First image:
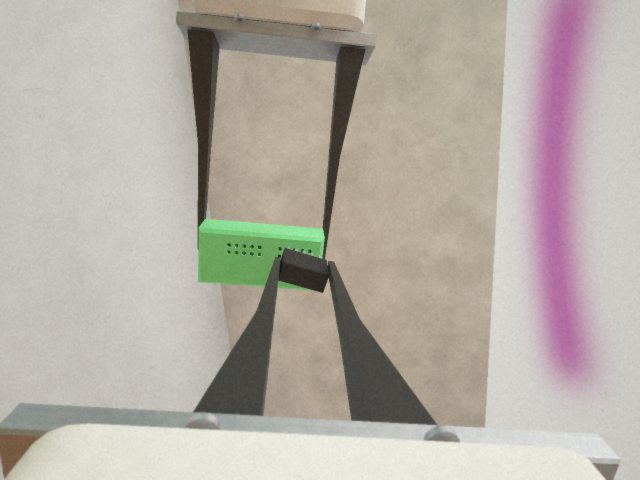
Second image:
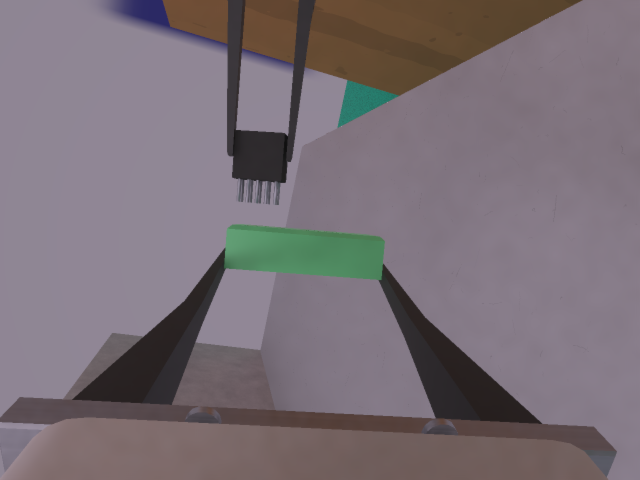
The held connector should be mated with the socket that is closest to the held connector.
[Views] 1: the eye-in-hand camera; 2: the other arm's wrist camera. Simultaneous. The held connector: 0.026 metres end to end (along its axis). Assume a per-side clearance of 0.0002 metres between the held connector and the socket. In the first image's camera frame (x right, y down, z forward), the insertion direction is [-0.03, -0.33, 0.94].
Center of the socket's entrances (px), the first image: (294, 253)
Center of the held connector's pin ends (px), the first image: (302, 255)
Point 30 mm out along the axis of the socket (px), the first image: (293, 281)
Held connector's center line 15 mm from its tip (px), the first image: (303, 267)
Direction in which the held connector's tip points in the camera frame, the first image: [-0.04, -0.30, 0.95]
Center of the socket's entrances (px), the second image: (265, 226)
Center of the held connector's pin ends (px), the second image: (257, 203)
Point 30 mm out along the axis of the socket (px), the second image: (271, 147)
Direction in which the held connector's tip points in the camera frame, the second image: [-0.09, 0.99, 0.09]
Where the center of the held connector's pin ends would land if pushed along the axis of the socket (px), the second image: (255, 226)
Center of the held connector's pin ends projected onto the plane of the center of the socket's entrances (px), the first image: (302, 248)
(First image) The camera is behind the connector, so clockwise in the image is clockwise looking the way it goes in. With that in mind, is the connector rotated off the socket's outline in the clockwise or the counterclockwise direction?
It's rotated off in the clockwise direction.
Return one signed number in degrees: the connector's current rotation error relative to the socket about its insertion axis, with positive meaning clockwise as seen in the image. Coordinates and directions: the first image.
12
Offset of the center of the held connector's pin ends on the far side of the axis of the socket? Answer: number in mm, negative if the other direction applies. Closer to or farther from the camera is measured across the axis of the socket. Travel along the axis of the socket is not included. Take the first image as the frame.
-2
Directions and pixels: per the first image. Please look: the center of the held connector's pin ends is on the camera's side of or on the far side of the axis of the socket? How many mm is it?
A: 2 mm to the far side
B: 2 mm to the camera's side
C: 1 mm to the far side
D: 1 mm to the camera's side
B
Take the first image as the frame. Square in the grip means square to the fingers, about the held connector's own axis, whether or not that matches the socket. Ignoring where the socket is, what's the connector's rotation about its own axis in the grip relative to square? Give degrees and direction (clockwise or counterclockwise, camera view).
12° clockwise
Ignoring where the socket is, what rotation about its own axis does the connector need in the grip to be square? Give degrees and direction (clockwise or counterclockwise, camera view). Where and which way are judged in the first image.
12° counterclockwise
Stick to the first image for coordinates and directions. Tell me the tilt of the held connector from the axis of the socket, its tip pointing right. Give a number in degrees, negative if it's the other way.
0
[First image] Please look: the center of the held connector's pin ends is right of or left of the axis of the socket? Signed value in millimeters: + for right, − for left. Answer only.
4
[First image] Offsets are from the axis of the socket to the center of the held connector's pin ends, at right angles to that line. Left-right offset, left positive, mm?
-4 mm
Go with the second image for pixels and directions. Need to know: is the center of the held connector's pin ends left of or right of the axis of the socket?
Left
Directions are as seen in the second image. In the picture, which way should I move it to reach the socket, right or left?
right
